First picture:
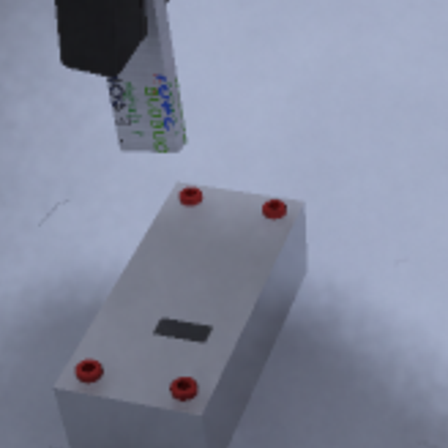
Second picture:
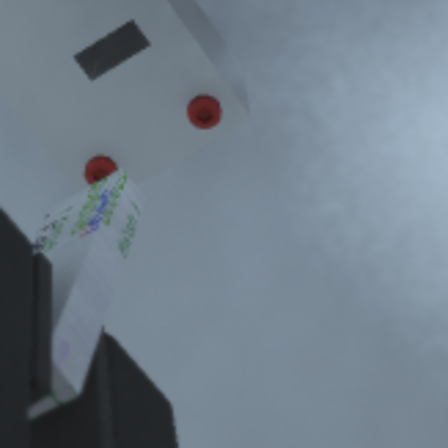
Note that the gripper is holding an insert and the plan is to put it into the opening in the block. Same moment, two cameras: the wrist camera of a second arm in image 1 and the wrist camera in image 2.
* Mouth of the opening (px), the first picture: (183, 330)
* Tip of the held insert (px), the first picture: (153, 146)
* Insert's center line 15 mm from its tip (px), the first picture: (139, 63)
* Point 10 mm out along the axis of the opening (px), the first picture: (177, 292)
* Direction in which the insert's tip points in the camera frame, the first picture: [0.06, 0.77, 0.64]
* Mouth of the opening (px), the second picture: (111, 50)
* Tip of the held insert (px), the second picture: (96, 205)
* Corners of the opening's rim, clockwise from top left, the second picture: (72, 56), (132, 19), (151, 44), (91, 81)
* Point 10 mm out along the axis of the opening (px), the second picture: (109, 78)
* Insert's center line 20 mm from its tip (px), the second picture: (54, 302)
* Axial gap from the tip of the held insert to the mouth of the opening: 43.6 mm
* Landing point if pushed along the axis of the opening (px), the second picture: (110, 50)
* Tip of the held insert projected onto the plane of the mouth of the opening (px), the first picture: (182, 329)
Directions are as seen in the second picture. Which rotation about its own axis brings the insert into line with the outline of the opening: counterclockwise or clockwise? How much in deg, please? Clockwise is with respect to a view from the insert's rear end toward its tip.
Clockwise, 2°
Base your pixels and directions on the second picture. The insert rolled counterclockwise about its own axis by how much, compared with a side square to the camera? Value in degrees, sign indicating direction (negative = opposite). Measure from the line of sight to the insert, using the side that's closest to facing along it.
-33
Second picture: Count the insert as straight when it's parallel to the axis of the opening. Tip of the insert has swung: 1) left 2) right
2
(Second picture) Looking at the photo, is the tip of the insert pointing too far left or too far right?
It's pointing too far right.
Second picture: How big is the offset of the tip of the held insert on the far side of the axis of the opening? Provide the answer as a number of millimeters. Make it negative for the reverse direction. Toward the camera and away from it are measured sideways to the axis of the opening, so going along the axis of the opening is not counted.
0.1
